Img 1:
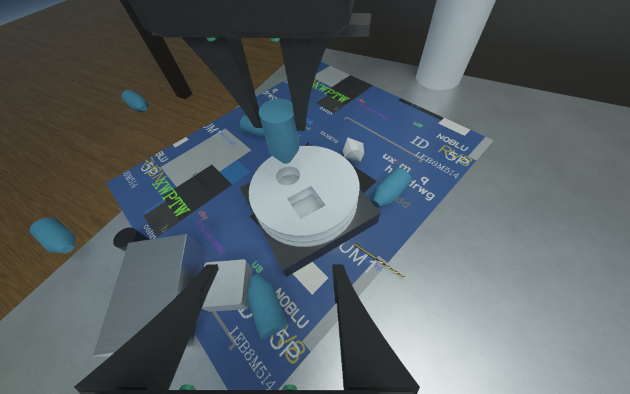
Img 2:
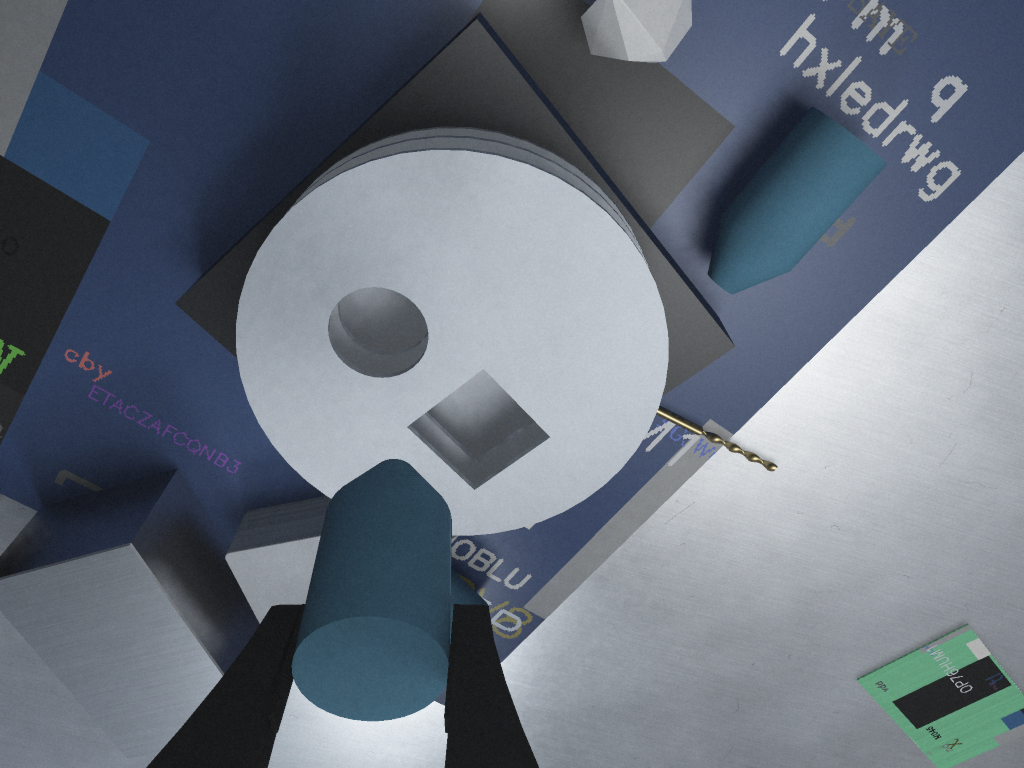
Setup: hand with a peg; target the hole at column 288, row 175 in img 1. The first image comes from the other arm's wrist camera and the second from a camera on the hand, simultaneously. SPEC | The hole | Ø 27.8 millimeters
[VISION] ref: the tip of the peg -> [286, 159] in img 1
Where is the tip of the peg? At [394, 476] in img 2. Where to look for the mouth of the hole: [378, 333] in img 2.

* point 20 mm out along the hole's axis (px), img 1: [285, 164]
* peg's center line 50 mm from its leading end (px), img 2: [374, 643]
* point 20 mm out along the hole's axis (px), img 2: [366, 367]
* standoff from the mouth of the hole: 0.045 m
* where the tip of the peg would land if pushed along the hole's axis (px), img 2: [415, 384]
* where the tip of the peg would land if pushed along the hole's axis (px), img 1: [292, 187]

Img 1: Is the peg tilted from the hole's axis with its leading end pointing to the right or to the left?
left

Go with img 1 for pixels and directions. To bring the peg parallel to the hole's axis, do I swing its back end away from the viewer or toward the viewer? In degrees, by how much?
away, 3 deg

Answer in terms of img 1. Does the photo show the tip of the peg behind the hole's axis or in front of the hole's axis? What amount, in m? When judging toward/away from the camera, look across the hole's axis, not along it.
in front, 0.018 m

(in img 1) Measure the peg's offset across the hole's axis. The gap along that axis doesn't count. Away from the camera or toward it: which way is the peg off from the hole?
toward
